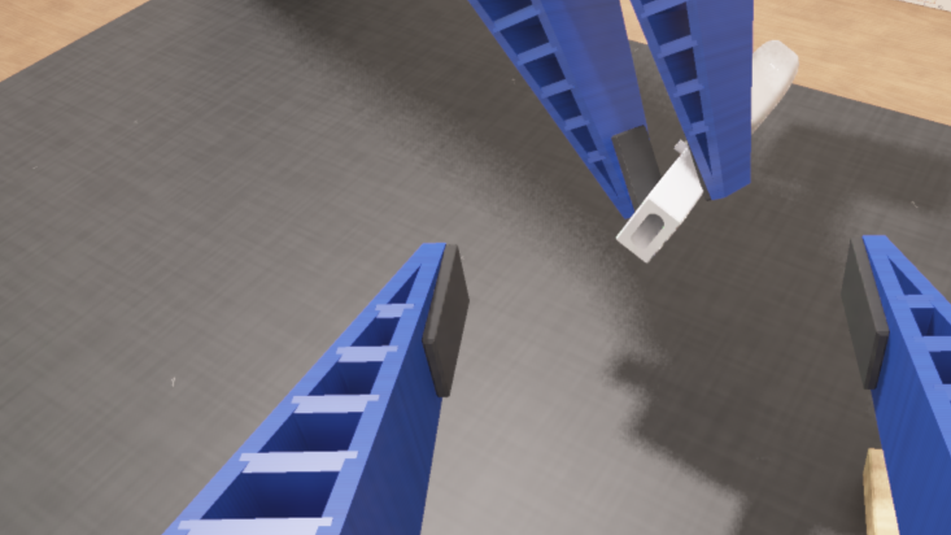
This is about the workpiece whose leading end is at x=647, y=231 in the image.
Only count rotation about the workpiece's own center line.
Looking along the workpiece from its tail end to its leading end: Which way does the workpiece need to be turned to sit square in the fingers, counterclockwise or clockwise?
Counterclockwise
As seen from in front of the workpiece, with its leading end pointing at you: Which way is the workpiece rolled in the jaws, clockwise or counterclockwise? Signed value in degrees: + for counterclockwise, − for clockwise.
+31
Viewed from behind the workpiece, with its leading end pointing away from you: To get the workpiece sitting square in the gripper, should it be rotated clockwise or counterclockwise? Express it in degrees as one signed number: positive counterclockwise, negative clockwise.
+31
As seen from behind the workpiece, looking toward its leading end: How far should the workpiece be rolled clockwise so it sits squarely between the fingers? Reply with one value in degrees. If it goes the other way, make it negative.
-31
